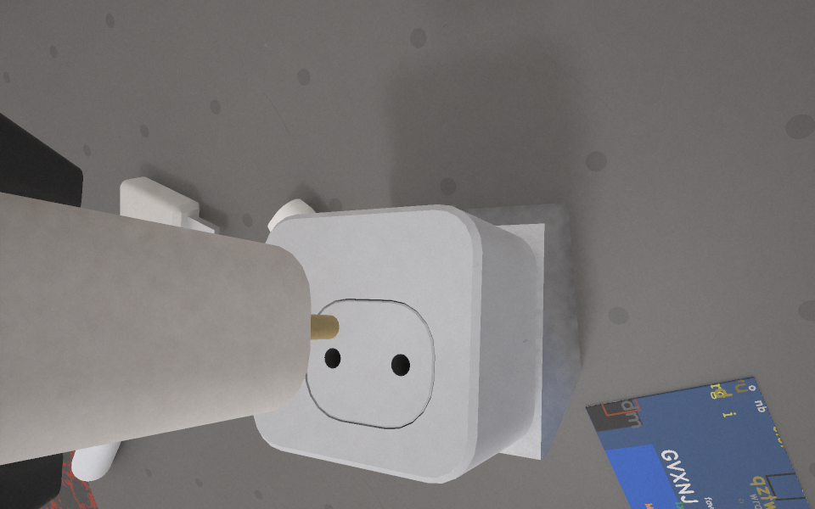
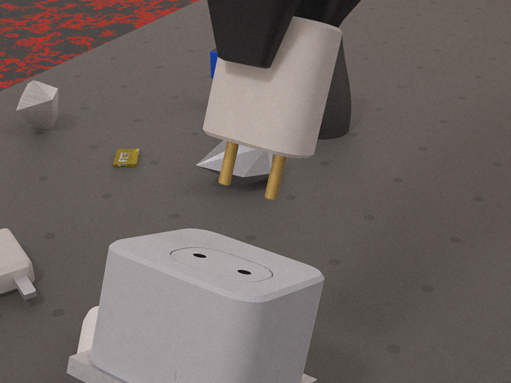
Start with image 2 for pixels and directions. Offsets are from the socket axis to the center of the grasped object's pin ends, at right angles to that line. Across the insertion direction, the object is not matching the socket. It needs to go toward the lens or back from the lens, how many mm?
Toward the lens, 7.2 mm.
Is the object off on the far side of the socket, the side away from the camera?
Yes
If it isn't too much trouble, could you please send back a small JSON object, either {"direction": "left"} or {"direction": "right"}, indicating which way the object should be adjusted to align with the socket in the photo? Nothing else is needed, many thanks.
{"direction": "left"}
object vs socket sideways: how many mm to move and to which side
3.7 mm, left
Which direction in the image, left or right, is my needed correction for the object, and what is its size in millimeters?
Left, 3.7 mm
